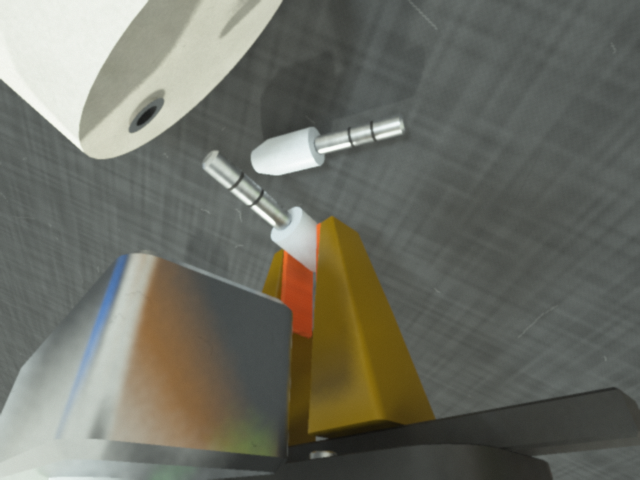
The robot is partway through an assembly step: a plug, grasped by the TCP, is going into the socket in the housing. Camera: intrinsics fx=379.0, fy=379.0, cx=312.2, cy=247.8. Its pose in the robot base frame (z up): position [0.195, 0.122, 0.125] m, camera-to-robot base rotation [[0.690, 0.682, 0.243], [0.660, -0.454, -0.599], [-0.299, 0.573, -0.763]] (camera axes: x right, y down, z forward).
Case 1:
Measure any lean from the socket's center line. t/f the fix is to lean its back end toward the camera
true
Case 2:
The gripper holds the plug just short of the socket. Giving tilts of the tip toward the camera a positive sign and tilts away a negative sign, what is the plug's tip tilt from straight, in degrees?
+17°
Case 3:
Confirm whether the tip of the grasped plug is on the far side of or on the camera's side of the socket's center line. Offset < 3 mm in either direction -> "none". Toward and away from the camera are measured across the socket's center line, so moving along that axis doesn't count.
Far side
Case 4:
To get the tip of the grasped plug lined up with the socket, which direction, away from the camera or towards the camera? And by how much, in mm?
Towards, 3.9 mm
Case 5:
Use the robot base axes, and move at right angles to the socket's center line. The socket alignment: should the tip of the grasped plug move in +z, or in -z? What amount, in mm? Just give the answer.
+z, 5.1 mm
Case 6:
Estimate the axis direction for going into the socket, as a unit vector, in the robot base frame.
[-1.00, 0.00, 0.00]
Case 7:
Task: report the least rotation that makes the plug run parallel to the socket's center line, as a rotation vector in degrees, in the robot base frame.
[0, -16, 8]
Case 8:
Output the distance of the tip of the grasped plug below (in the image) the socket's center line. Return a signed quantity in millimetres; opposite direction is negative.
-3.2
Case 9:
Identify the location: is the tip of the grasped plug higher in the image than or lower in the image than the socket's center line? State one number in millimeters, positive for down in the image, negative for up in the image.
-3.2
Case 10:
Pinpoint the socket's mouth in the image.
(146, 115)
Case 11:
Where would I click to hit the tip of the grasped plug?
(207, 157)
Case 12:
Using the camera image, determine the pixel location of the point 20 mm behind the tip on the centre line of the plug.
(262, 203)
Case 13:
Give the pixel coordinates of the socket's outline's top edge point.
(156, 106)
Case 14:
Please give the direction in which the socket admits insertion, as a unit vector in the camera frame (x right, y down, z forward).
[-0.69, -0.68, -0.24]
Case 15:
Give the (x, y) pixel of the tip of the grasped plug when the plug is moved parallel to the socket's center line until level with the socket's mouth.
(159, 109)
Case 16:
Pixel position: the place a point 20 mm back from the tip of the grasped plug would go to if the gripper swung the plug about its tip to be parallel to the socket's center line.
(262, 210)
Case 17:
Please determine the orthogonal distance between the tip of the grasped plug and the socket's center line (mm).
5.1 mm
